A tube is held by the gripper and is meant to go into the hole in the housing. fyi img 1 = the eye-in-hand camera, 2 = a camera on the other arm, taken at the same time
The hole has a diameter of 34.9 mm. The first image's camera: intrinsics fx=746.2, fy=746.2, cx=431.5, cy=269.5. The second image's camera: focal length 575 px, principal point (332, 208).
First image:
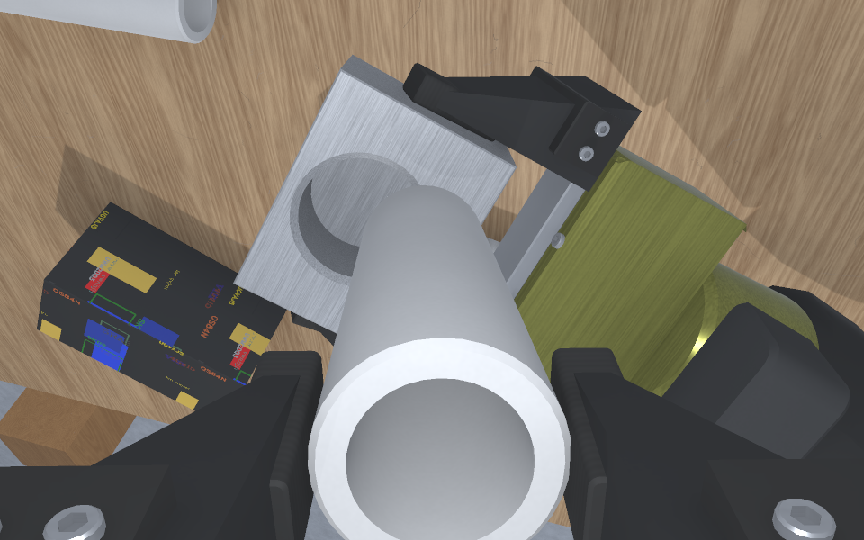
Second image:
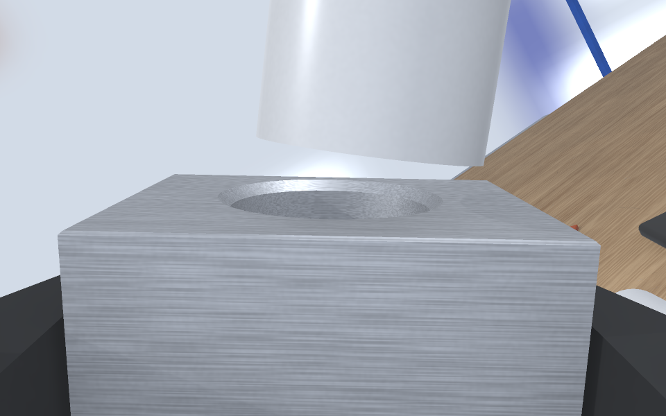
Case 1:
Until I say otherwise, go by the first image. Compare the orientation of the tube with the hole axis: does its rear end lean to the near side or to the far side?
Near side

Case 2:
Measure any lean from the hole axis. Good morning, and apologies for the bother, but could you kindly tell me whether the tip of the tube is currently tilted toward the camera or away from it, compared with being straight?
Away

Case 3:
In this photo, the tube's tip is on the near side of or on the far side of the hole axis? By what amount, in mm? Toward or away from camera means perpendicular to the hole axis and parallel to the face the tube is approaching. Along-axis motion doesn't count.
Far side, 1.1 mm

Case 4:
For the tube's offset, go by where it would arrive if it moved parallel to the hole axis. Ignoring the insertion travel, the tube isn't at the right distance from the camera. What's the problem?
It's too far from the camera.

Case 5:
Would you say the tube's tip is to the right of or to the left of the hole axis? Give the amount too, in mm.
Right, 17.6 mm

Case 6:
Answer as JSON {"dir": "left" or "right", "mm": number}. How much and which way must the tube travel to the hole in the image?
{"dir": "left", "mm": 17.6}
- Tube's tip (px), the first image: (423, 246)
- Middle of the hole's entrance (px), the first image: (360, 222)
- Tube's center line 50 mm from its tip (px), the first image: (428, 305)
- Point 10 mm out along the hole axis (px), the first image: (357, 234)
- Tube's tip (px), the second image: (368, 149)
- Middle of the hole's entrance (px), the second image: (330, 195)
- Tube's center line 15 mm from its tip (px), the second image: (383, 42)
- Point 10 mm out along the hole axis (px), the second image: (331, 138)
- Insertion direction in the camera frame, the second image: [-0.02, 0.98, 0.19]
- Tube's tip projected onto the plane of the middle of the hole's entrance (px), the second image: (366, 216)
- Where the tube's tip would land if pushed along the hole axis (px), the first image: (423, 233)

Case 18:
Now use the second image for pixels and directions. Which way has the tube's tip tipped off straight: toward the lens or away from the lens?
Toward the lens, by 2°.
